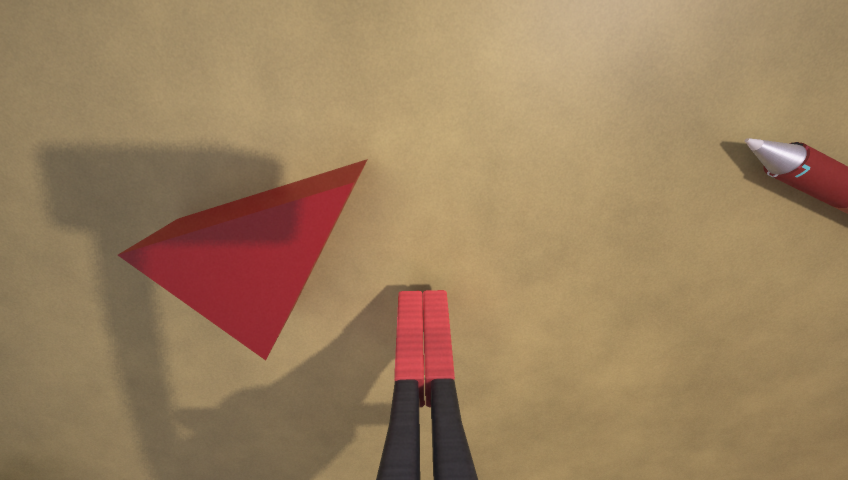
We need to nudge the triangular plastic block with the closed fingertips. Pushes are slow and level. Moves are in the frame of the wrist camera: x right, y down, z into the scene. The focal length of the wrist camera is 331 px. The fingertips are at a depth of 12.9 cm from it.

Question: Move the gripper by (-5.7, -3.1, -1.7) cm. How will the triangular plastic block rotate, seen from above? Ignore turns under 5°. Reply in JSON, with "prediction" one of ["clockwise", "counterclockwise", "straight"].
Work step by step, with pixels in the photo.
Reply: The push goes from (422, 307) to (254, 225).
In the photo, it goes mostly left.
The center of mass is at (262, 252). Projected to the push's height, it's at (270, 244).
The push's line passes above the center of mass.
Pushing left, above the center of mass, turns it counterclockwise.
Answer: {"prediction": "counterclockwise"}

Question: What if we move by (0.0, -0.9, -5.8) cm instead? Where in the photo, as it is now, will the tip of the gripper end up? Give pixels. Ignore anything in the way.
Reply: (422, 319)
